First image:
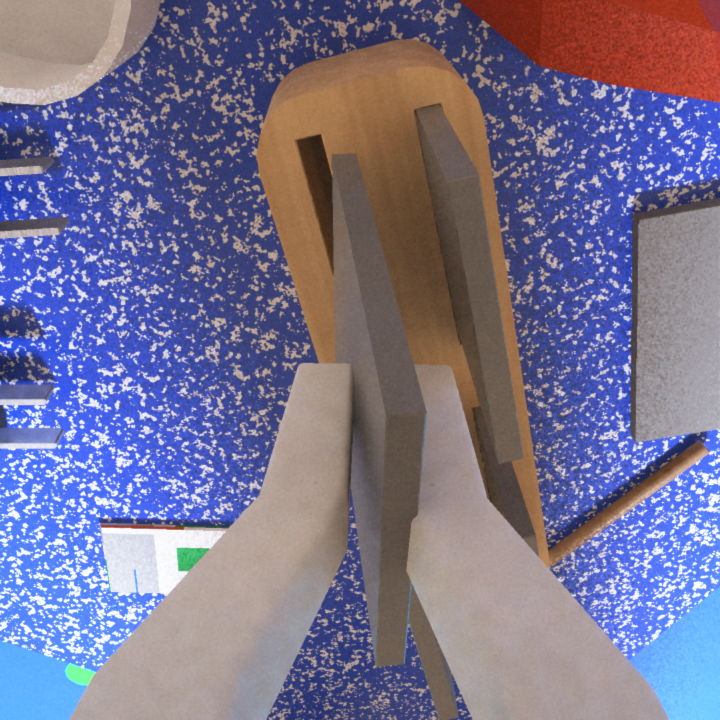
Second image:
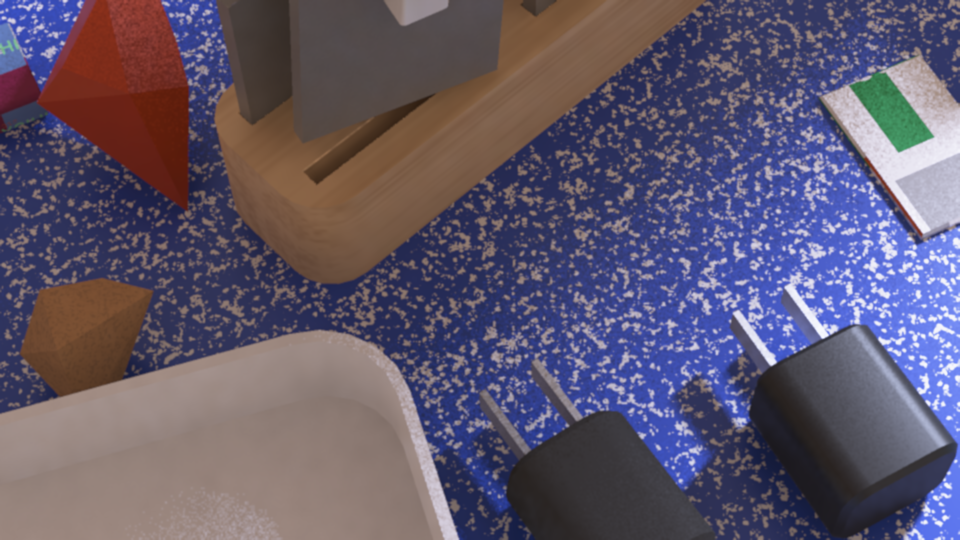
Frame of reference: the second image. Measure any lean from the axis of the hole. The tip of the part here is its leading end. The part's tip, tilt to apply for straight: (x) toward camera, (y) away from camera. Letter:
y
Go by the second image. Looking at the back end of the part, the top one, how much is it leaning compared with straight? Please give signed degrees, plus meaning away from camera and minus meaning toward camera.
+7°
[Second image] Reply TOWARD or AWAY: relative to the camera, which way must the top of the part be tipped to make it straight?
TOWARD
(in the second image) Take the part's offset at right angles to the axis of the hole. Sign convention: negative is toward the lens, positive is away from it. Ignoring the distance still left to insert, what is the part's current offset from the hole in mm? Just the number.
1
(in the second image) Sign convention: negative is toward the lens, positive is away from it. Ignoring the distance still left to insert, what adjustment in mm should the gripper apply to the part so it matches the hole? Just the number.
-1
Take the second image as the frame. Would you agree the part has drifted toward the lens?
No
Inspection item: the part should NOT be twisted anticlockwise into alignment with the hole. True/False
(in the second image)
False
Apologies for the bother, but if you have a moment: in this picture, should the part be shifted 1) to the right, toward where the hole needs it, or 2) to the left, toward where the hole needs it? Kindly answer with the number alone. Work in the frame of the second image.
2
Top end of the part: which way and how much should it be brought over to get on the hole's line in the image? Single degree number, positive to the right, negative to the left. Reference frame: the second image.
-5°
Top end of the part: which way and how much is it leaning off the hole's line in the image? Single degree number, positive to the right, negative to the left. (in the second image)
5°
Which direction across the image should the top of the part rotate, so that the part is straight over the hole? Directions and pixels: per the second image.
Left
